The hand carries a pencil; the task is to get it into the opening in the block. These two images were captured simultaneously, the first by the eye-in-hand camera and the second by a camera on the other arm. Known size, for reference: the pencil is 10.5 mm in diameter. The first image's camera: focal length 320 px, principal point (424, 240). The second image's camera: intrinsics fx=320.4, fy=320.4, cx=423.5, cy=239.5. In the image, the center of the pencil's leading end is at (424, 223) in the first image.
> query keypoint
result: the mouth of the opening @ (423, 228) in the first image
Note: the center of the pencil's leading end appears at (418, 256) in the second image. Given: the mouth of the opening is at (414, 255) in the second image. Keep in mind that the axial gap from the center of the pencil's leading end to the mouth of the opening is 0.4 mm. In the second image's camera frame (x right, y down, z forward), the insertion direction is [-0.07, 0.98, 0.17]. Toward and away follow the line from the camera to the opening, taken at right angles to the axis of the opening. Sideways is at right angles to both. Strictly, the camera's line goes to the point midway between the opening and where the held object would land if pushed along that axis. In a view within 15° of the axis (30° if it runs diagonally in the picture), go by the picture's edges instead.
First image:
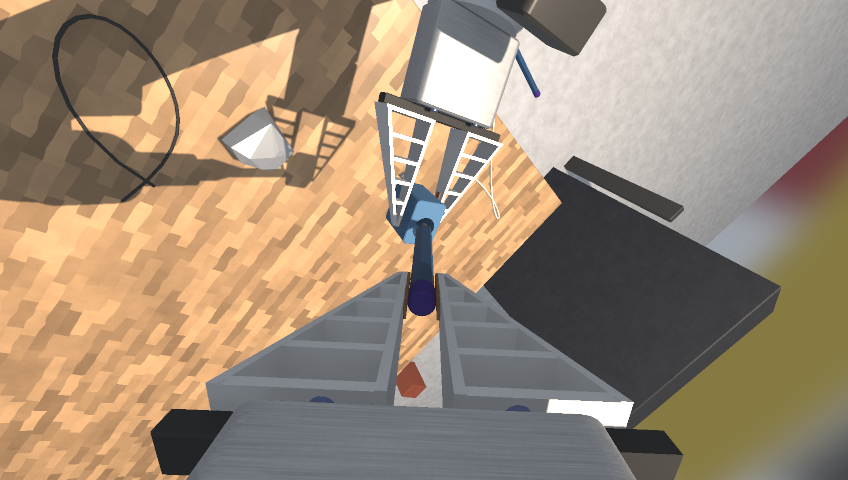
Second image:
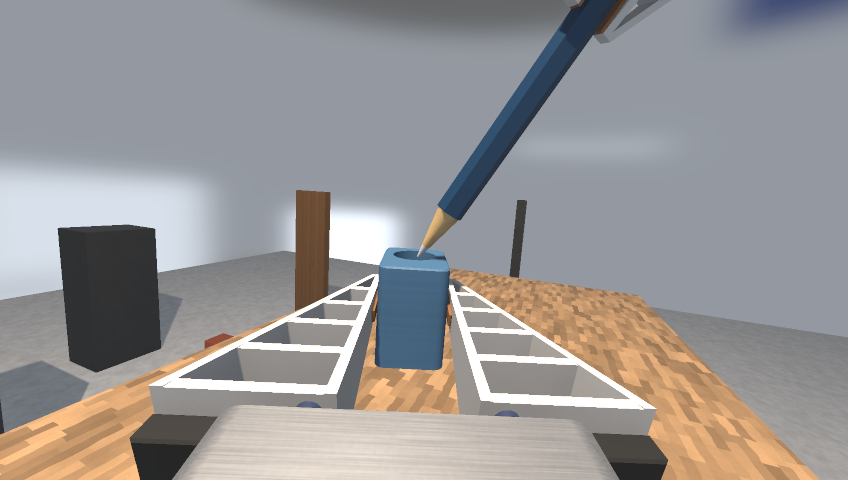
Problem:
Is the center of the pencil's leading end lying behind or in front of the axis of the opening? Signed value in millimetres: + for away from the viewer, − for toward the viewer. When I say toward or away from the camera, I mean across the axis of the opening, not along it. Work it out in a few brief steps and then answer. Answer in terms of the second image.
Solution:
The second image: leading end at (418, 256), opening at (414, 255)
The first image: leading end at (424, 223), opening at (423, 228)
Let g be the gap along the axis, d the offset away from the second image's camera, and s the offset to the right in the second image
s ≈ 1.4 mm
In the second image it looks -0.5 mm out along the axis: 0.98 g + 0.21 d = -0.5
In the first image it looks 2.7 mm across the axis (right is positive): -0.84 d - 0.55 s = 2.7
Solving: g = 0.4 mm, d = -4.1 mm
So: -4.1
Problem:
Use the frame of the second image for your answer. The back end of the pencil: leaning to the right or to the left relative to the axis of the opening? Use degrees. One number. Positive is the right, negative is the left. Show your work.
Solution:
Leading end at (418, 256)
50 mm back along its center line: (496, 144)
If it were straight, that would be at (427, 121)
The difference has a component of 69.8 px to the right
At about 2.81 px/mm, that's 69.8 / 2.81 = 24.8 mm
Its back end leans asin(24.8 / 50) = 30° that way, so its leading end points to the left
So: 30
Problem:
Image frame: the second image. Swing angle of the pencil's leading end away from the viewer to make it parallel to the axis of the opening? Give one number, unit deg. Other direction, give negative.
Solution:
-7
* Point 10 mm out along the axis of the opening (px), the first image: (429, 235)
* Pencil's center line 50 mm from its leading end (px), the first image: (423, 246)
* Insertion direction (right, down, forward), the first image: [-0.43, -0.51, 0.74]
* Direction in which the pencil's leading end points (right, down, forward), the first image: [0.01, -0.31, 0.95]
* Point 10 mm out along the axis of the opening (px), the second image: (416, 230)
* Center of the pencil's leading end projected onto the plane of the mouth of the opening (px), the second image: (418, 257)
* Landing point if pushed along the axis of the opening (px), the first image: (424, 223)
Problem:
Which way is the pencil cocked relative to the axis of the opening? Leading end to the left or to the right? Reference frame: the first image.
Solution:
Right
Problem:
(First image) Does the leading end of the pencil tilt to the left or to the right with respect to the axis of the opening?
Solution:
Right
